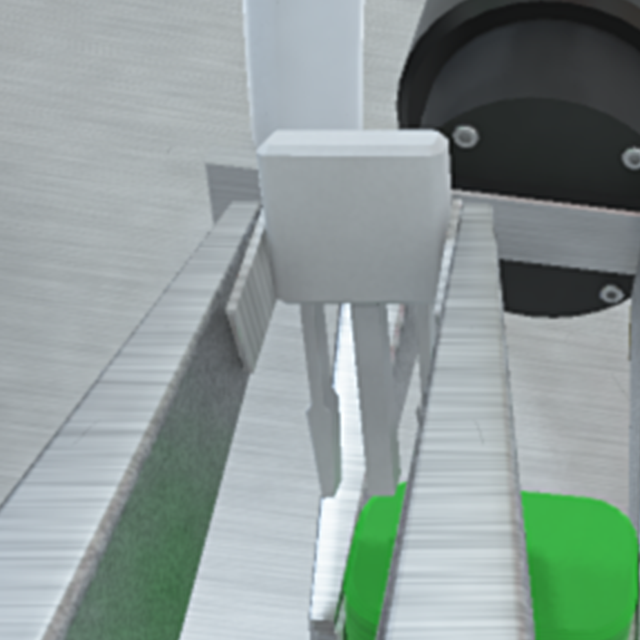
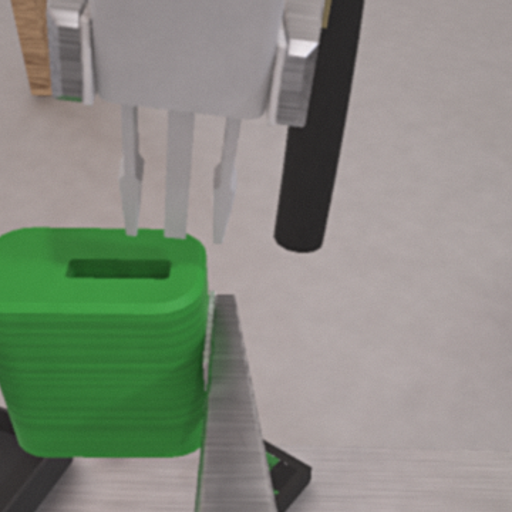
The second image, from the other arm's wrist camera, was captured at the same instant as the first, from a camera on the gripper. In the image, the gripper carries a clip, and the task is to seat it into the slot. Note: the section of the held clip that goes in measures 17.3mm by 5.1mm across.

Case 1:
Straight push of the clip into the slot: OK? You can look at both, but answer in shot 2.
Not yet. Tilt the clip's tail end 4 degrees left and 19 degrees away from the camera, pivoting on its leading end. Shift the clip 10.2 mm left and 2.7 mm away from the camera. Then slide it straight in.

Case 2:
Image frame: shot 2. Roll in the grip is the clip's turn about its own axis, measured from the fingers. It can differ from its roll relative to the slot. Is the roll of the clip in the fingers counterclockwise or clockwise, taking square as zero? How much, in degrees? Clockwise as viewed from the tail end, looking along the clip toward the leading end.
0 degrees

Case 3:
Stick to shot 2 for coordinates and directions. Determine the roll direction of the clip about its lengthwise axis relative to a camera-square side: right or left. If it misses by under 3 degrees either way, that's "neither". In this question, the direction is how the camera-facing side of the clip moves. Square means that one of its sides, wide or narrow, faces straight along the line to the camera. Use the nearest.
neither

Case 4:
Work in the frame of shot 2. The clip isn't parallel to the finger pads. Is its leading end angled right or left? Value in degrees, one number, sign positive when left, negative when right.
1
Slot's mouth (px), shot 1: (461, 540)
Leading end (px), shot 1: (385, 487)
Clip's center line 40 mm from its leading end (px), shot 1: (359, 203)
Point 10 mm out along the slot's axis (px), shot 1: (463, 495)
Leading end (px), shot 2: (175, 227)
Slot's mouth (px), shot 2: (119, 268)
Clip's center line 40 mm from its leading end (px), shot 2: (187, 14)
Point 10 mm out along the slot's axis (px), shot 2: (111, 219)
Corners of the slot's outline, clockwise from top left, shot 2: (70, 258), (172, 259), (169, 279), (63, 278)
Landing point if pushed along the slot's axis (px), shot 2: (179, 272)
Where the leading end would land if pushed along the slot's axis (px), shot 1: (385, 528)
